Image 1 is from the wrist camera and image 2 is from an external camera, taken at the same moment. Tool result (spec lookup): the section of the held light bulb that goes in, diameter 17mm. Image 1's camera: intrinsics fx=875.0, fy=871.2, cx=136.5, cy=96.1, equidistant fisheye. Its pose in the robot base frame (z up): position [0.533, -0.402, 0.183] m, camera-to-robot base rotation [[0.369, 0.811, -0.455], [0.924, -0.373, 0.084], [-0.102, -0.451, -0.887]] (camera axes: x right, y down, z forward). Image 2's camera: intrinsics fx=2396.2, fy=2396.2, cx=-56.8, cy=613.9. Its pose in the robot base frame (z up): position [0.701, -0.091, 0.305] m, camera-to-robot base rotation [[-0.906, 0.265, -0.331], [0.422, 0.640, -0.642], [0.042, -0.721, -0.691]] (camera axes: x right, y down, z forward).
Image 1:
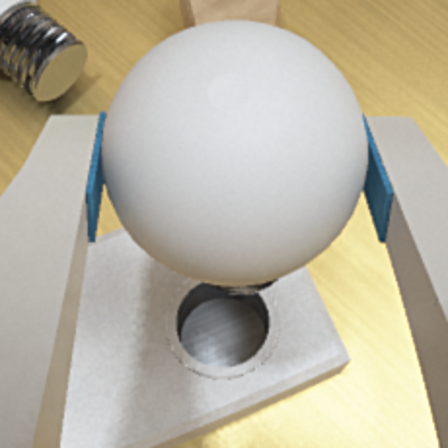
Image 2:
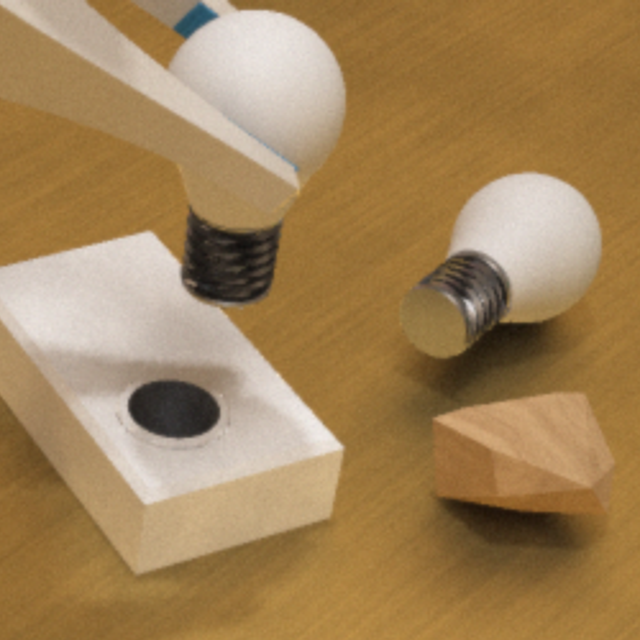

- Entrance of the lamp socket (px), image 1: (222, 322)
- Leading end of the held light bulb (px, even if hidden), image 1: (241, 245)
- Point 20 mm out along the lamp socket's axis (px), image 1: (221, 297)
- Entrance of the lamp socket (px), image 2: (173, 408)
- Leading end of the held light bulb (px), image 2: (225, 284)
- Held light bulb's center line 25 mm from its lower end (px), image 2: (243, 163)
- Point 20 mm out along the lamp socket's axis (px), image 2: (185, 323)
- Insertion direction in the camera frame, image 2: [-0.04, 0.72, 0.69]
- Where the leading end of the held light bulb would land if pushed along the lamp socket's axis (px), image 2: (205, 420)
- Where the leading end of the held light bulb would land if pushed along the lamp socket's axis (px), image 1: (240, 293)

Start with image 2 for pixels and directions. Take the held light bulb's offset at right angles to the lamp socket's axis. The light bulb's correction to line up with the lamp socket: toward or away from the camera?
Away

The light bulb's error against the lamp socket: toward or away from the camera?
Toward

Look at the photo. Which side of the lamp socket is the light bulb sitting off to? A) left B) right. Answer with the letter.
B

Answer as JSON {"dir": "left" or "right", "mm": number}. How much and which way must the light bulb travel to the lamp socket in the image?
{"dir": "left", "mm": 6}

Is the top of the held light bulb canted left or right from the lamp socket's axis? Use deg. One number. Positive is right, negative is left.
0

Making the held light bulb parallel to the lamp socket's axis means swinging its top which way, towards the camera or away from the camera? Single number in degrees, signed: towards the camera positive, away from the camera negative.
2

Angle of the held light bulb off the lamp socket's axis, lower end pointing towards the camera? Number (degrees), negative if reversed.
2

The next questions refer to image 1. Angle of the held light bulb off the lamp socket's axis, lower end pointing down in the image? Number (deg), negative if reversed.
0
